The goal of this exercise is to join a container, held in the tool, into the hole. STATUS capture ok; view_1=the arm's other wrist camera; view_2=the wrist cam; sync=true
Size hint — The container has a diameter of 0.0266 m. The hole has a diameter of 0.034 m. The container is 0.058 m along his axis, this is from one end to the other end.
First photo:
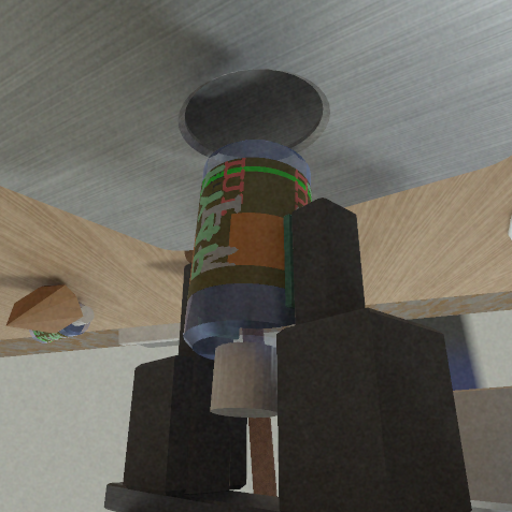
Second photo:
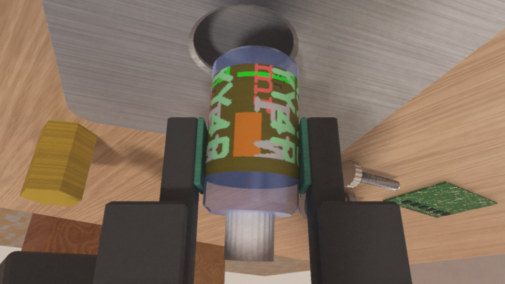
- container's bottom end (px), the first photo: (257, 171)
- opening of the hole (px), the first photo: (254, 124)
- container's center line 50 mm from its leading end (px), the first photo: (247, 370)
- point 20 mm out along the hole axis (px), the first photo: (261, 197)
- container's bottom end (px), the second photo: (255, 65)
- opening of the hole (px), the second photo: (243, 49)
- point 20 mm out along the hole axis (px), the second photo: (242, 98)
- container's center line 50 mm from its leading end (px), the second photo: (249, 229)
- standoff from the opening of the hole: 10 mm
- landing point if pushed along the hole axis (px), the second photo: (255, 41)
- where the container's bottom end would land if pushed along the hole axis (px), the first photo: (254, 137)
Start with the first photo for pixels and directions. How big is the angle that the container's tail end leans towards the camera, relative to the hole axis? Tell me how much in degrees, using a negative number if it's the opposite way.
9
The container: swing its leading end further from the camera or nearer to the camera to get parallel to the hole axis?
nearer
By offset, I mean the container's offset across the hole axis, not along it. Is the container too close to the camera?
No.
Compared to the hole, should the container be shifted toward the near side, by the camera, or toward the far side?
Toward the near side, 5 mm.
